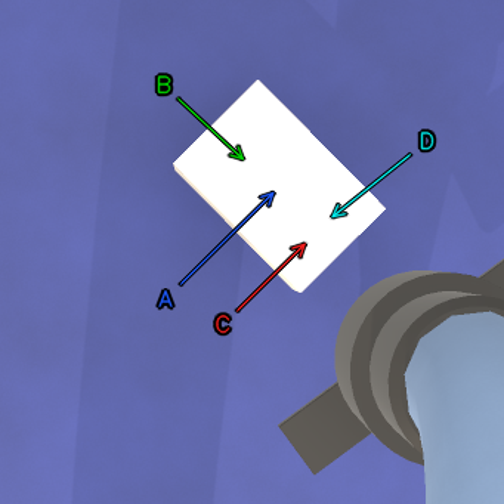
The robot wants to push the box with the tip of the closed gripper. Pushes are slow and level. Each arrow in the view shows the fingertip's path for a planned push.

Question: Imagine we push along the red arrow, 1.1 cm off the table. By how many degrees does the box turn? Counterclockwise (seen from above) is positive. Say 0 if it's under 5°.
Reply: 33
